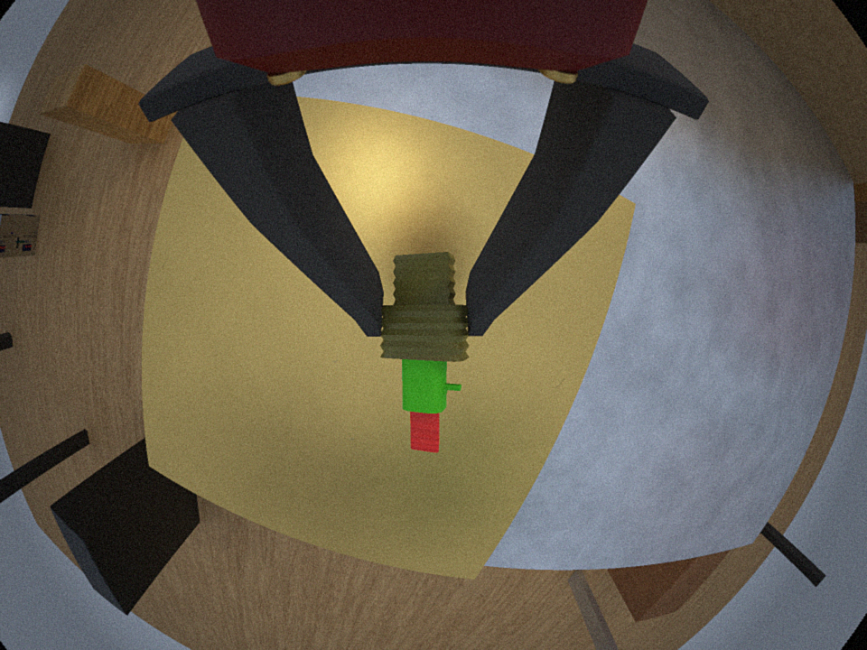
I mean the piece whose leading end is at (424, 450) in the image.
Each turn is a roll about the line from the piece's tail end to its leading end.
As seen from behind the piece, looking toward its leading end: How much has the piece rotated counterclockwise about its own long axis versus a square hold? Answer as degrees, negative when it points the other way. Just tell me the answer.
-20
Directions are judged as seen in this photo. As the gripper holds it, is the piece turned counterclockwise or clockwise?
Clockwise
